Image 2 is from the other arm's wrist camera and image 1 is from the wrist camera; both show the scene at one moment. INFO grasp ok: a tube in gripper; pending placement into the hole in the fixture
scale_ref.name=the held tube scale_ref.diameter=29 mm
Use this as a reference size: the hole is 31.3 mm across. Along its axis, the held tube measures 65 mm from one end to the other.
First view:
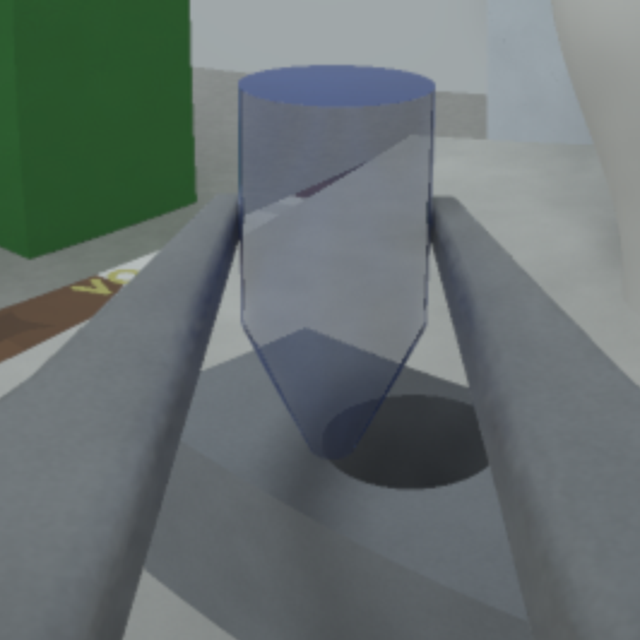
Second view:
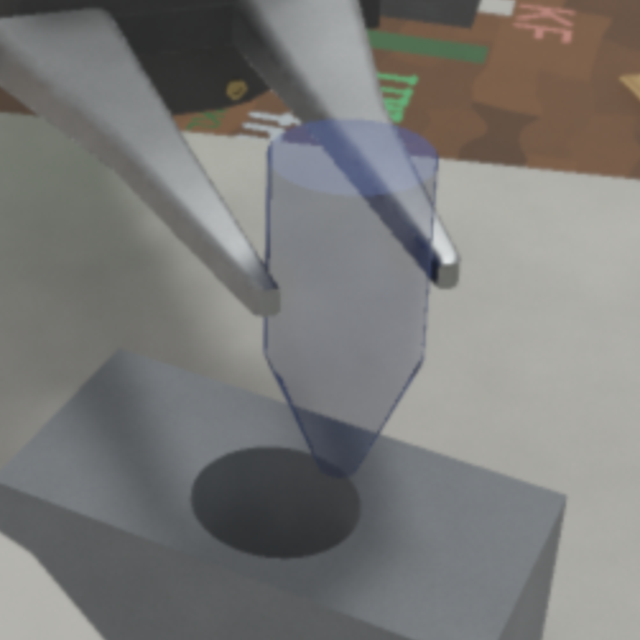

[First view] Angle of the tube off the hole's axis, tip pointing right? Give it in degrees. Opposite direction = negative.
-2
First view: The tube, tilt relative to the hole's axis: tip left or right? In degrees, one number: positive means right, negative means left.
-2
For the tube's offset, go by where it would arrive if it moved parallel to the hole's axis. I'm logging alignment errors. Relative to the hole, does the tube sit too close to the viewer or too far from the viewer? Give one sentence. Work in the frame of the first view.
It sits too close to the viewer.
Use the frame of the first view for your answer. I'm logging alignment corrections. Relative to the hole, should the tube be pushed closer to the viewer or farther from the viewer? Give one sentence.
It should be pushed farther from the viewer.
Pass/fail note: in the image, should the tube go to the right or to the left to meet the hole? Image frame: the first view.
To the right
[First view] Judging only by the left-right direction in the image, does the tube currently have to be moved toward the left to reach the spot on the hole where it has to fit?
No
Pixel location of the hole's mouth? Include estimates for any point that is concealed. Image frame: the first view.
(412, 438)
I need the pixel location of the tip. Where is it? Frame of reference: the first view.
(332, 447)
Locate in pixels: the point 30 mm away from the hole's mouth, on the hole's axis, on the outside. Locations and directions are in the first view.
(414, 289)
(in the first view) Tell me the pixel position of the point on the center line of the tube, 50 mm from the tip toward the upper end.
(335, 179)
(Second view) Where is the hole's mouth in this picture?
(275, 500)
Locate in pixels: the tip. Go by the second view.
(337, 466)
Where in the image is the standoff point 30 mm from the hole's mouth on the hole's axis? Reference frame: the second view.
(285, 365)
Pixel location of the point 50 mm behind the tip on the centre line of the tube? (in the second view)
(348, 231)
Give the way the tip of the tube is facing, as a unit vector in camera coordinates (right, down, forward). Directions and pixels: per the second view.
[0.02, 0.89, 0.45]
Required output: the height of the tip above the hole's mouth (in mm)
1.7 mm
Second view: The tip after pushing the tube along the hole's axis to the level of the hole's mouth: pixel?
(337, 473)
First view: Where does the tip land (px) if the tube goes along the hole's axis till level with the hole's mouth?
(332, 455)
